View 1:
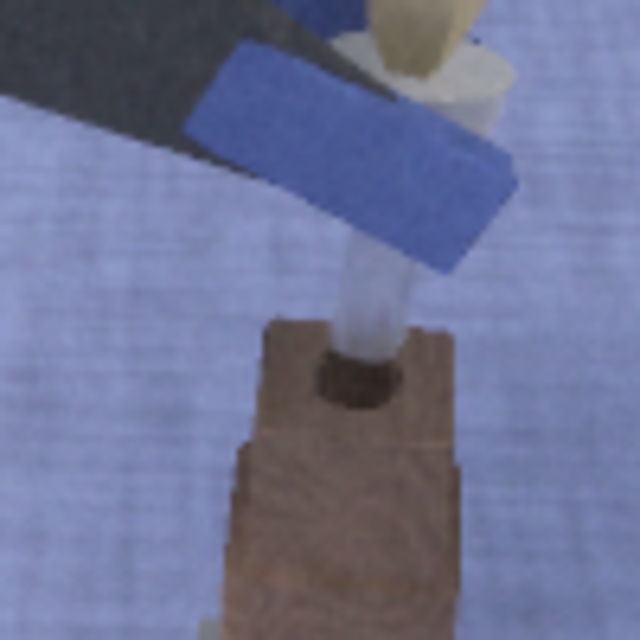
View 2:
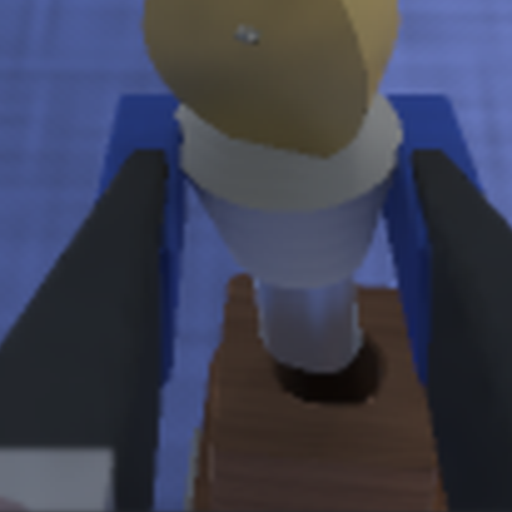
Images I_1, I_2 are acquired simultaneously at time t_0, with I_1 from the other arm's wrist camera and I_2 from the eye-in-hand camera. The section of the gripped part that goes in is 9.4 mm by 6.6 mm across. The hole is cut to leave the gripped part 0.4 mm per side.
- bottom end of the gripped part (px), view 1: [365, 341]
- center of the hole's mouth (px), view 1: [356, 377]
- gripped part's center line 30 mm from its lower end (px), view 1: [424, 37]
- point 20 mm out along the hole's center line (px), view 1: [373, 189]
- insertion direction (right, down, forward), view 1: [0.02, 0.83, 0.55]
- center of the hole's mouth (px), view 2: [328, 365]
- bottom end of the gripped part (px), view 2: [311, 340]
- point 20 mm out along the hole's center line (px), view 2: [337, 241]
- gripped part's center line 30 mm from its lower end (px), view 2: [282, 111]
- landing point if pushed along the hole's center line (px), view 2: [310, 357]
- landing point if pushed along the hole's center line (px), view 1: [363, 368]

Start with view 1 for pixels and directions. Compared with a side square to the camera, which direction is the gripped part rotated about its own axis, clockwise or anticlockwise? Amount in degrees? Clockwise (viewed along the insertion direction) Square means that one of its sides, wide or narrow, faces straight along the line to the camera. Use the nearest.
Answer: Can't tell exactly from this view: probably between 25.0 degrees clockwise and 4.0 degrees anticlockwise. A closer look or another angle would help.

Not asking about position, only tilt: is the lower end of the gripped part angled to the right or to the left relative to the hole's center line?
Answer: left

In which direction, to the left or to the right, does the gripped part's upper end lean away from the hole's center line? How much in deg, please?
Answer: right, 5.2 degrees

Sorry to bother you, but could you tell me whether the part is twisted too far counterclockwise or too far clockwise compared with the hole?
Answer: Clockwise

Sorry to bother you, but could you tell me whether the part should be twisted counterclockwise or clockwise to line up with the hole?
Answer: Counterclockwise

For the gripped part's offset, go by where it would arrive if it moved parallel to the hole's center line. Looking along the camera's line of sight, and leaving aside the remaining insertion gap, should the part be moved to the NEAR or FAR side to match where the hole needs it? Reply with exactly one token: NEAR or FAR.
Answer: NEAR

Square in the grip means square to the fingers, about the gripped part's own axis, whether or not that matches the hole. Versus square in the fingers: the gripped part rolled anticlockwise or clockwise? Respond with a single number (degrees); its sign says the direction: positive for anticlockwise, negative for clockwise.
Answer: -21.4

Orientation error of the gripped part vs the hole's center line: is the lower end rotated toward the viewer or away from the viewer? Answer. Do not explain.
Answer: toward

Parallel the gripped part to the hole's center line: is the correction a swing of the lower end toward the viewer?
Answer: no

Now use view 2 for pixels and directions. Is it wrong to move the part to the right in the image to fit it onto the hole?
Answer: No

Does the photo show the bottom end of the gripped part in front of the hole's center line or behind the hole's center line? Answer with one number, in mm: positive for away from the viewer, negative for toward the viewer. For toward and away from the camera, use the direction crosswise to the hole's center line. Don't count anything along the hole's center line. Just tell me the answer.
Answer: 0.6

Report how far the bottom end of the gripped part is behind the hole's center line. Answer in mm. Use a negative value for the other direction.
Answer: 0.6
